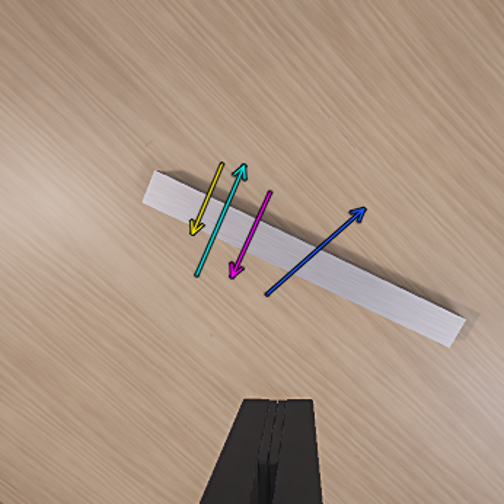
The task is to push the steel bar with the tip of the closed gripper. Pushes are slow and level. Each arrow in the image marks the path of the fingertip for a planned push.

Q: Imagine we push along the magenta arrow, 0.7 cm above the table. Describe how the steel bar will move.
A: It slides, and turns counterclockwise by about 25° (seen from above).
